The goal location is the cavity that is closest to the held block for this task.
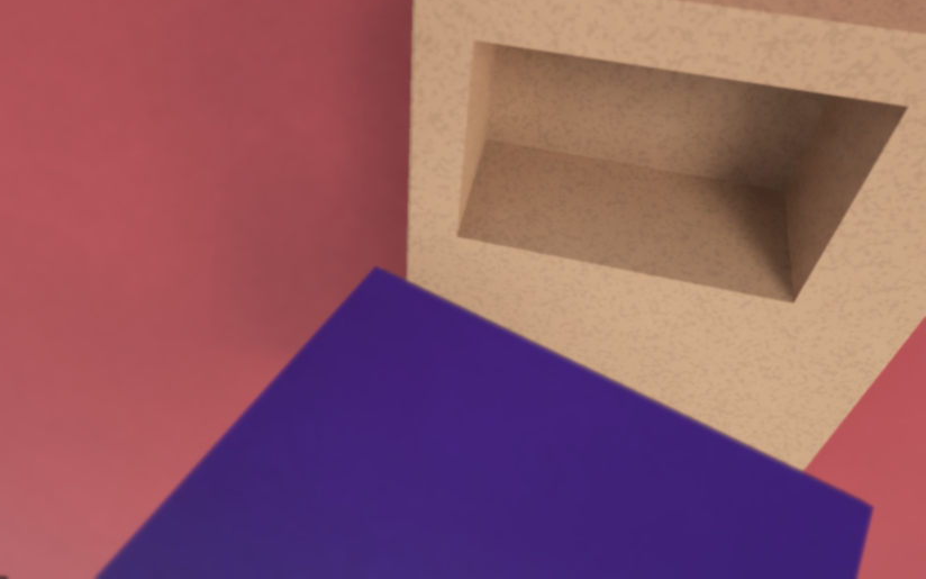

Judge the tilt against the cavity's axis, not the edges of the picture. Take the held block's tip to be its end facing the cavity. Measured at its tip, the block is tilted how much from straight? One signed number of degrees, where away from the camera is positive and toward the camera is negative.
+4°

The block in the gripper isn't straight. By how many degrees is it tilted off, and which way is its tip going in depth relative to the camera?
4°, tip away from the camera

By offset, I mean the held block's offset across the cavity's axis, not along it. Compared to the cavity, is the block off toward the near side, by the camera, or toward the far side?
Toward the far side, 2.4 mm.

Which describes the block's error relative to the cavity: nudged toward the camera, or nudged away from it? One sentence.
It's nudged away from the camera.

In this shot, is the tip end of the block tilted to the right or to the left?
It's tilted to the right.

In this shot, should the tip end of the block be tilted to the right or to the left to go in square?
It should be tilted to the left.

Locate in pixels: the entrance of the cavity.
[646, 182]

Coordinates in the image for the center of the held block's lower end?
[567, 457]

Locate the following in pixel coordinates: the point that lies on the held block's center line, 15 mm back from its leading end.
[513, 556]

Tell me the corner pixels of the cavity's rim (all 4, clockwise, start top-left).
[473, 40], [908, 106], [793, 303], [456, 236]

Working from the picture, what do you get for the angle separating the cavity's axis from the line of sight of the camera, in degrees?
41°

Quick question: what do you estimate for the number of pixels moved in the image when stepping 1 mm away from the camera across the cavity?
4.7

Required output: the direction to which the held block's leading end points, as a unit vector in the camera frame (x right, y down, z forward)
[0.54, -0.60, 0.59]

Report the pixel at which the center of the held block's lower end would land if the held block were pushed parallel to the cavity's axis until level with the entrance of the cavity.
[604, 189]

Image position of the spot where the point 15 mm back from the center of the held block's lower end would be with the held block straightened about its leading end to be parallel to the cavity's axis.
[551, 574]
